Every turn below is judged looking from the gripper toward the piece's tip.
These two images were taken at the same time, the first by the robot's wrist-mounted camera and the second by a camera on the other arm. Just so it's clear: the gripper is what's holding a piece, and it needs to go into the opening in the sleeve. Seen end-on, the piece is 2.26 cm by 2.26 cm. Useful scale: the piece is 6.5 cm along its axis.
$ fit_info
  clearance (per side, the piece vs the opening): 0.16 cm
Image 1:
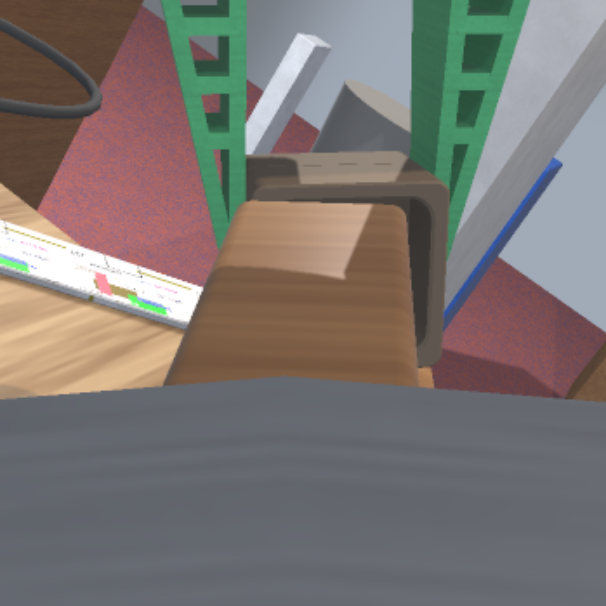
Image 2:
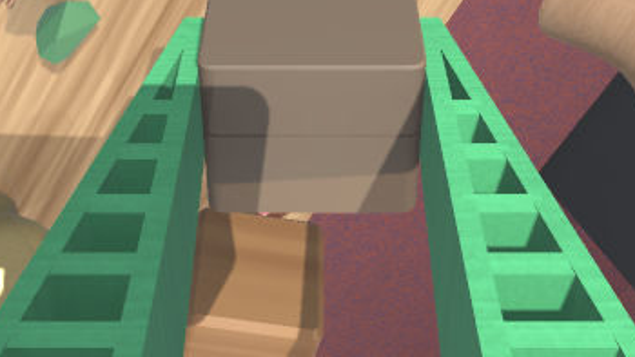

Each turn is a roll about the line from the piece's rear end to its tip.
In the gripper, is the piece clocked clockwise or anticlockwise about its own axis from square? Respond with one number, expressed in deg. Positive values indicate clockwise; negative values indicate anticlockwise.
0
